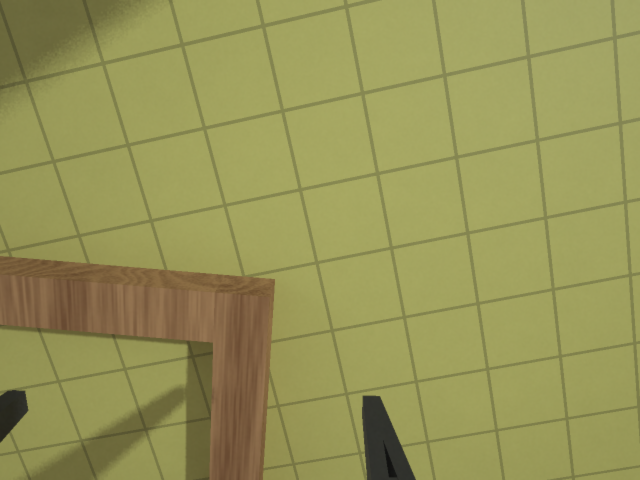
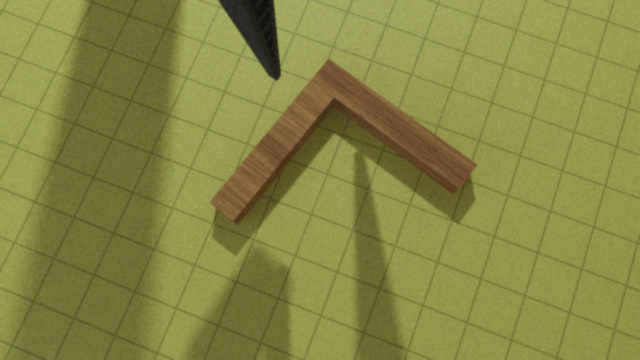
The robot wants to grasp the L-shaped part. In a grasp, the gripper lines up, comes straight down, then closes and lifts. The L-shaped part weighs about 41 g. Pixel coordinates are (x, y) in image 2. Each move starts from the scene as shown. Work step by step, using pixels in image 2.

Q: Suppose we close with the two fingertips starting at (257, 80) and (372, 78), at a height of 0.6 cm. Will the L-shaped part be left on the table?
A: Way in: clear.
The fingers overlap it by 1.2 cm from their tips.
They only catch its edge, so the first finger pushes it aside.
Answer: Yes

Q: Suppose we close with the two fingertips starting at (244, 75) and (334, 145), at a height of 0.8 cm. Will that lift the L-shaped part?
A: Way in: clear.
The fingers overlap it by 1.0 cm from their tips.
Width at the pads: 1.7 cm
Once gripped, the pads press on it head-on.
Weight: about 41 g
Center of mass: (337, 138), 2.5 cm horizontally from the middle of where it's gripped
The pads can hold that.
Answer: Yes
